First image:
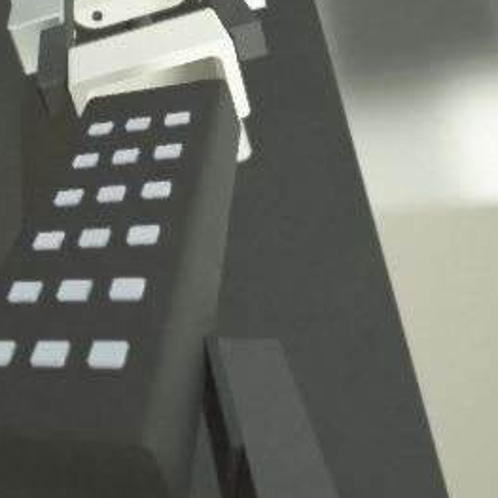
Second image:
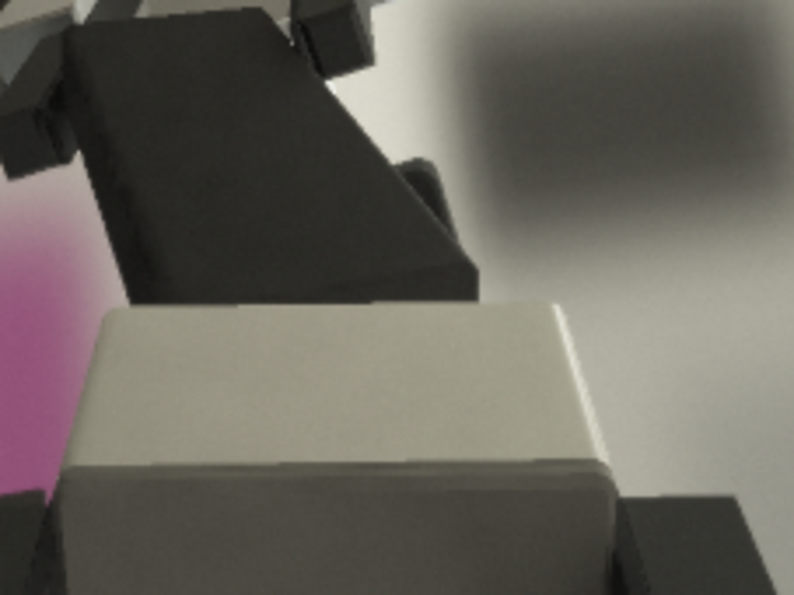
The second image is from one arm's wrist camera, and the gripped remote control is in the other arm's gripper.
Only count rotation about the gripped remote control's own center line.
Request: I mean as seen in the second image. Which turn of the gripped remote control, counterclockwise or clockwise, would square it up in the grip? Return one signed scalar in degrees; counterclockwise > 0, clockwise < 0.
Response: 21
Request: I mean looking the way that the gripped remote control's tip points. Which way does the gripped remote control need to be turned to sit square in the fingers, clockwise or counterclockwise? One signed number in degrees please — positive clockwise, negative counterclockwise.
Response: 21
